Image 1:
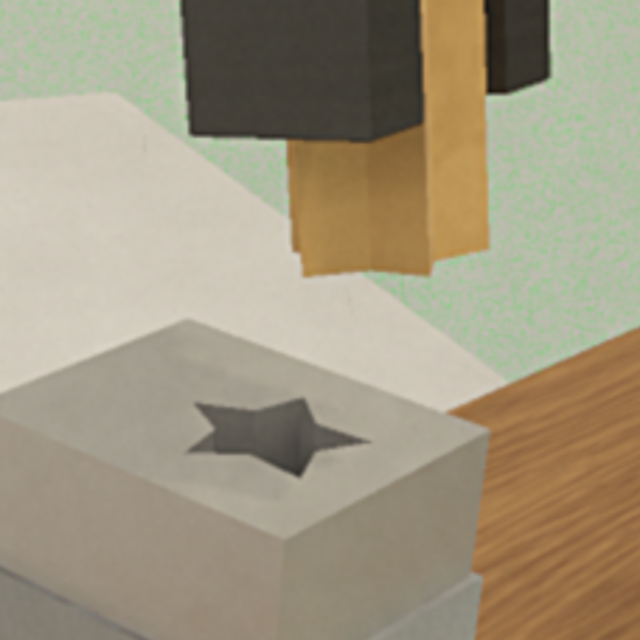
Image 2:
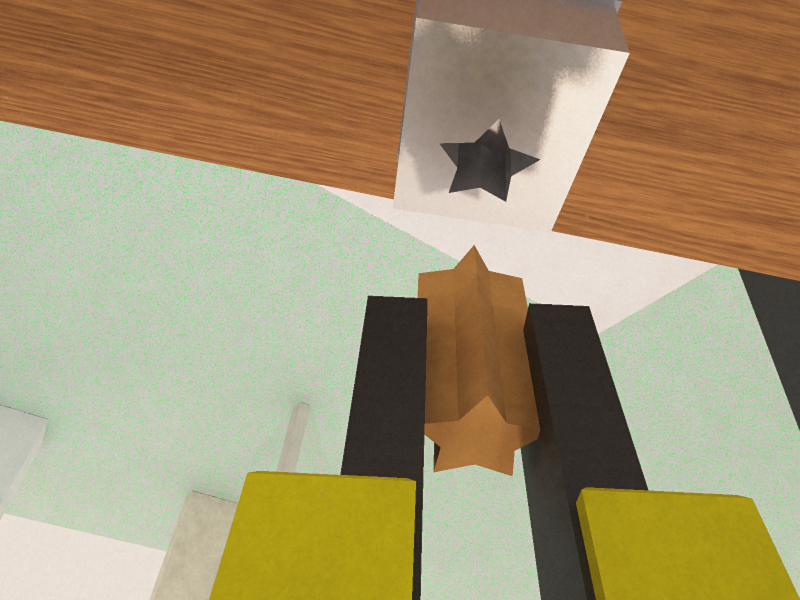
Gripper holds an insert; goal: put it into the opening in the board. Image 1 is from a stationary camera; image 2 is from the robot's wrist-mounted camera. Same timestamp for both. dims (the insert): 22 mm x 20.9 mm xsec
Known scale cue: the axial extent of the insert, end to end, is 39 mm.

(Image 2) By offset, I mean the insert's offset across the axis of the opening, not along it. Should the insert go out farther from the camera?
No
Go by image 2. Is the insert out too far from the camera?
Yes
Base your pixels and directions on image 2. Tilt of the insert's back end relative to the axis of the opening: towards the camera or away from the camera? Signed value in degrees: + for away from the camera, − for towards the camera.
-11
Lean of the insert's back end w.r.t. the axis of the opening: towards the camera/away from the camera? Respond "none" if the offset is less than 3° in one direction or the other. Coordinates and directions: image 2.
towards
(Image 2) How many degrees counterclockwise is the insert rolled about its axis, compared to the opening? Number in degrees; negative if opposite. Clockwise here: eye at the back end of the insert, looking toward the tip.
+6
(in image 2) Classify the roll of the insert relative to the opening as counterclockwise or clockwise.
counterclockwise
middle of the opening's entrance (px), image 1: (270, 433)
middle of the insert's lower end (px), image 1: (382, 258)
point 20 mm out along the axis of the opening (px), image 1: (284, 275)
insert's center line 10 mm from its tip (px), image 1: (378, 166)
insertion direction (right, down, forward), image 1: [-0.04, 0.90, 0.43]
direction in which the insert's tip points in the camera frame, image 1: [0.08, 0.95, 0.29]
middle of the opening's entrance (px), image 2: (486, 165)
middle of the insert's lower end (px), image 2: (468, 288)
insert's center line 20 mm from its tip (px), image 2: (473, 355)
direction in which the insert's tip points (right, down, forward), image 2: [0.04, -0.64, 0.77]
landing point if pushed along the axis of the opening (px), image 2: (471, 208)
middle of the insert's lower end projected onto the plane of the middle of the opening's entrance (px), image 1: (359, 472)
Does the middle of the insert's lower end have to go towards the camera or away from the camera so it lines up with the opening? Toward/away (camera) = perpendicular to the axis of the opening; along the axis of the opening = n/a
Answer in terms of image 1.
away
